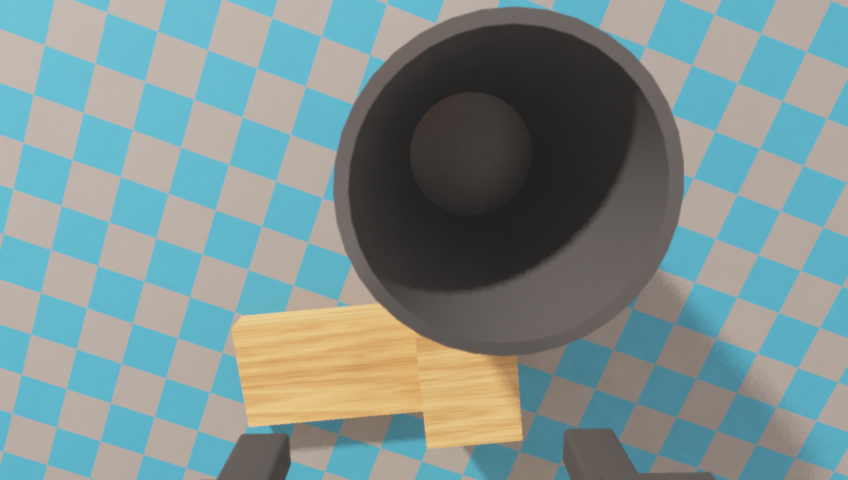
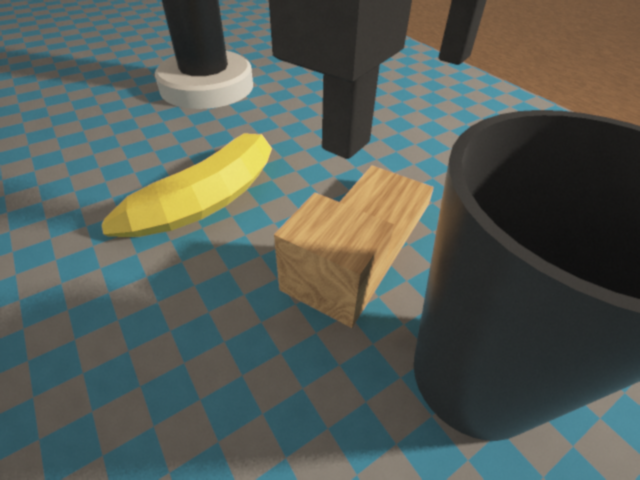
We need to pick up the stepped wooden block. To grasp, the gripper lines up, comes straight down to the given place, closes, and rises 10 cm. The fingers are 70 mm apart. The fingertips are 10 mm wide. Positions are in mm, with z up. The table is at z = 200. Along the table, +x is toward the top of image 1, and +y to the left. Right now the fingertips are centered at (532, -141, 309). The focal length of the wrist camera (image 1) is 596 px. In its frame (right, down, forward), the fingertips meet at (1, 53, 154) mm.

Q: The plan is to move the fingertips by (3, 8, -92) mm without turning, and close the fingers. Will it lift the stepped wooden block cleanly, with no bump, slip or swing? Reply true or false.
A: false

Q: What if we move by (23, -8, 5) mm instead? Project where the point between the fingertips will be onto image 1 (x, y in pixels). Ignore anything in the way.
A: (460, 371)
